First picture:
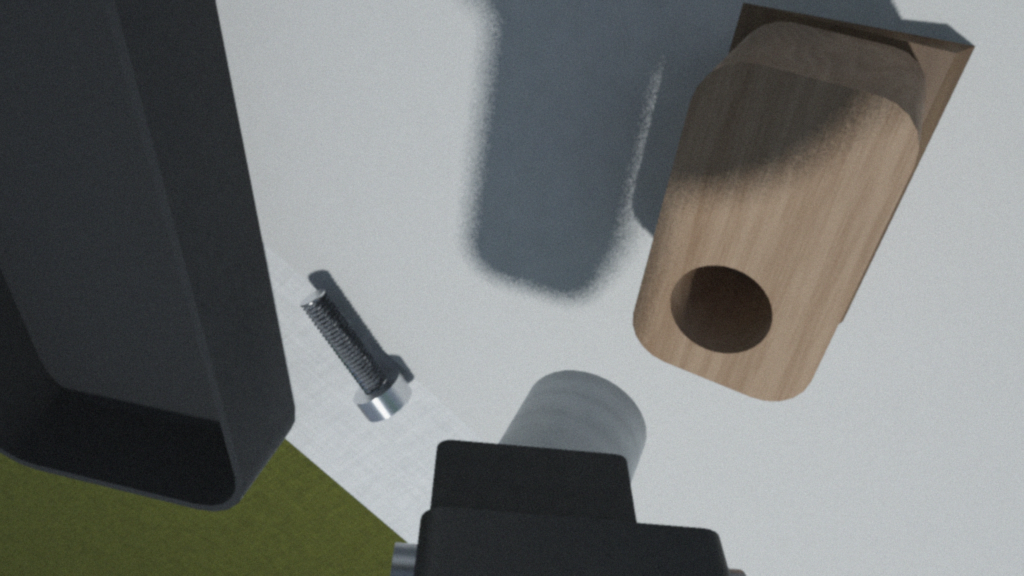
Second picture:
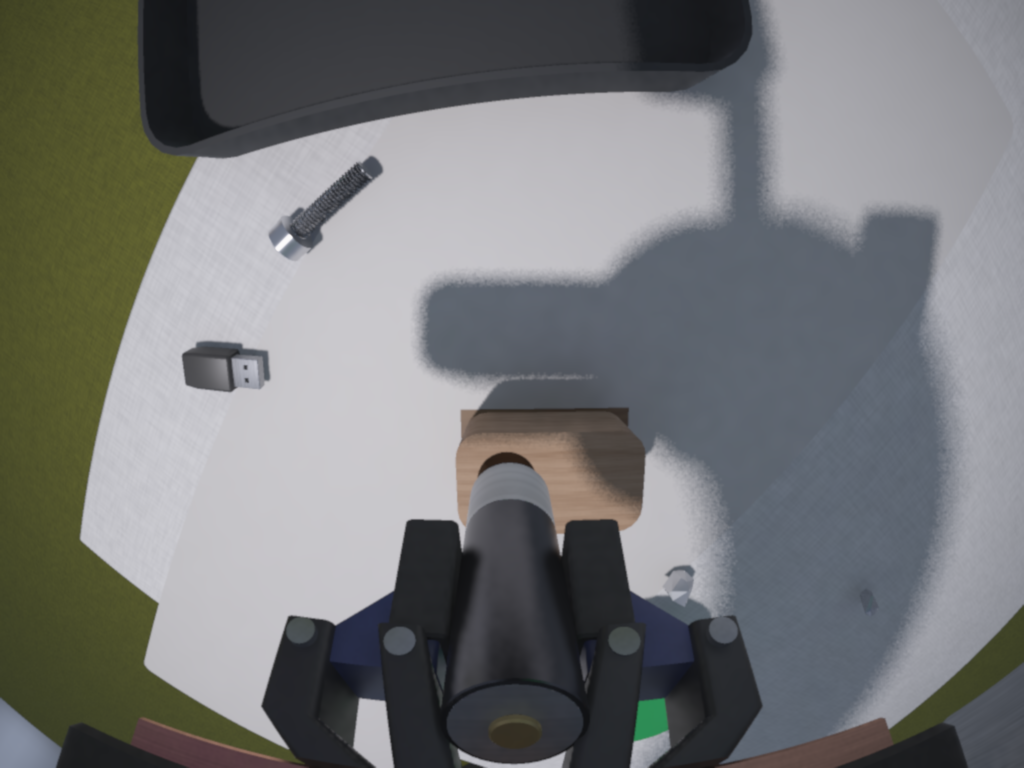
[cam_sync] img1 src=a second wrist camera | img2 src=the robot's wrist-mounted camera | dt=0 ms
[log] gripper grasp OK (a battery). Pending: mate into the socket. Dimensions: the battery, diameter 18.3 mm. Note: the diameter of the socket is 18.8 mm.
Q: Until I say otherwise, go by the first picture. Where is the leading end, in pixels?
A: (585, 420)
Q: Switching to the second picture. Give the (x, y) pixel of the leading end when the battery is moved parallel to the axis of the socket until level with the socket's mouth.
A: (510, 449)
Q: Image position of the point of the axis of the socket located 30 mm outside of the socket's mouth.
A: (505, 517)
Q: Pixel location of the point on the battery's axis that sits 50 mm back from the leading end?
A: (513, 648)
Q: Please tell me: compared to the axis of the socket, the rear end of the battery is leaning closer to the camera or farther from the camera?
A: farther
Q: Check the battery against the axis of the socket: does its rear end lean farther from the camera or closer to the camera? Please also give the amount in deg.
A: farther, 4.9°
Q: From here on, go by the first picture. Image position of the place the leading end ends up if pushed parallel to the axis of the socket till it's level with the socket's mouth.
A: (670, 286)
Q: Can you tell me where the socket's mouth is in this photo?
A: (719, 310)
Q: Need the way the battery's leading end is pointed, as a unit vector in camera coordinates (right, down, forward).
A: [0.38, -0.49, 0.79]
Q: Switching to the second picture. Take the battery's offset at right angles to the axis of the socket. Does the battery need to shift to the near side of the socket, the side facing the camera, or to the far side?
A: far
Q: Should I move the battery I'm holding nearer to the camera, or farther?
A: I should move it farther.
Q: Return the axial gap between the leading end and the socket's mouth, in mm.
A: 41.6 mm
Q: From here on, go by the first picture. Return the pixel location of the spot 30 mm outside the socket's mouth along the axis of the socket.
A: (671, 406)
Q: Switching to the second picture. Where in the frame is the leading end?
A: (509, 498)
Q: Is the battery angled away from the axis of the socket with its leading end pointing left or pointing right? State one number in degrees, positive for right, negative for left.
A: -0.9
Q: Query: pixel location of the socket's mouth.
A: (506, 480)
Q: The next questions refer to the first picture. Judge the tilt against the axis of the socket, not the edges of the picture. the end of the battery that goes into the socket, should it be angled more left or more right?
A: right
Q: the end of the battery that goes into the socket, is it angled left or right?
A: left
